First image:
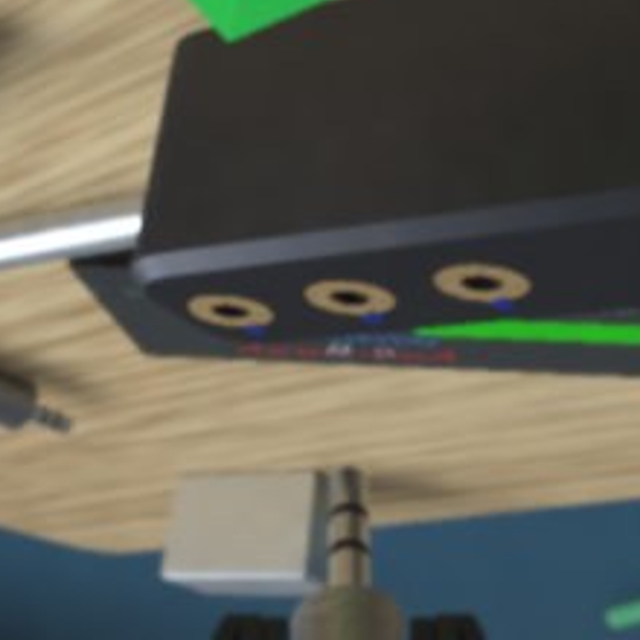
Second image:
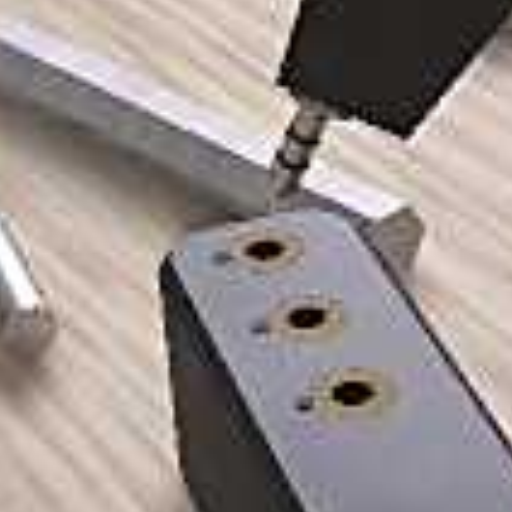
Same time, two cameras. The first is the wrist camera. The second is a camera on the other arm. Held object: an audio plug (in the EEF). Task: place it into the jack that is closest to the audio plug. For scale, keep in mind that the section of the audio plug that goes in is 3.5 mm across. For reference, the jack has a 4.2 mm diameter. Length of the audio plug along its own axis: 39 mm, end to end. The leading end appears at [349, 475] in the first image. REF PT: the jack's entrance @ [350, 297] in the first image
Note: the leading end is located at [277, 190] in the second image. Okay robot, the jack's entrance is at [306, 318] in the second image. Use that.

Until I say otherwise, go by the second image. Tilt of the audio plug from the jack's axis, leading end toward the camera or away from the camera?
away
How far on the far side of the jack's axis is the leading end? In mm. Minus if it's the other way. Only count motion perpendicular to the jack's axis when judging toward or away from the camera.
-1
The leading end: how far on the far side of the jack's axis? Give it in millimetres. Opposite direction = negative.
-1
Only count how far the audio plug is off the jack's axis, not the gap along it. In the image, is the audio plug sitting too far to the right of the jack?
No
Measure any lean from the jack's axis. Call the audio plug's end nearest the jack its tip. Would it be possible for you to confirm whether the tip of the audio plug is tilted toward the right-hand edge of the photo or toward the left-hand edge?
It is tilted toward the left-hand edge.
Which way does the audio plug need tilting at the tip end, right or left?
Right
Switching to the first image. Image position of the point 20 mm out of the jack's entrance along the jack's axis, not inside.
[329, 517]
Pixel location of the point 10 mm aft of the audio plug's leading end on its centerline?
[349, 575]
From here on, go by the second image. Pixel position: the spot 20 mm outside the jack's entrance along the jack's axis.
[292, 148]
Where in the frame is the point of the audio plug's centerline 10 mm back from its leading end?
[312, 117]
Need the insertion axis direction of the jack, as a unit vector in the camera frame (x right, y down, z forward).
[0.12, 0.90, 0.42]
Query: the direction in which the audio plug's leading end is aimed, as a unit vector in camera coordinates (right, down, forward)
[-0.27, 0.76, 0.59]
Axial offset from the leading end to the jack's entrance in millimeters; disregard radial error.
16 mm
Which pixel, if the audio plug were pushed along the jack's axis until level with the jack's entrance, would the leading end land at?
[289, 324]
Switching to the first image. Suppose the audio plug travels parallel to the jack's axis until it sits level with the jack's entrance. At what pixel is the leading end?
[363, 304]
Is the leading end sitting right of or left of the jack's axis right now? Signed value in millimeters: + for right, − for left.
1
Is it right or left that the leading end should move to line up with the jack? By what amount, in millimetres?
left, 1 mm
